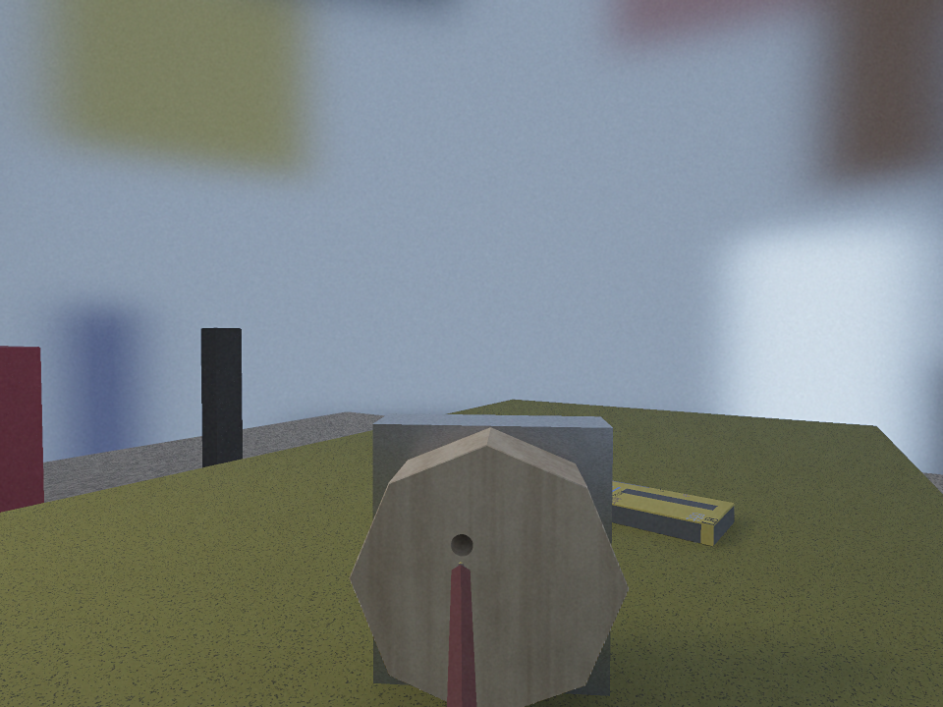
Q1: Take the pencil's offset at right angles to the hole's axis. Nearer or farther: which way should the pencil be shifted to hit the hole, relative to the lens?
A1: Nearer
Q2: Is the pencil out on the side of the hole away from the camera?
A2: Yes
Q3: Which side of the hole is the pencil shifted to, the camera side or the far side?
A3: The far side, 3.8 mm.
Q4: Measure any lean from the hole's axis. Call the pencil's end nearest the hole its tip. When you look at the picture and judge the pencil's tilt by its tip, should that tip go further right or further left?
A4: The tip should go further right.
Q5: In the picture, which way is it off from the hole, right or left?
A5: right
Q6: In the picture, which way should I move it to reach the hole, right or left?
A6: left
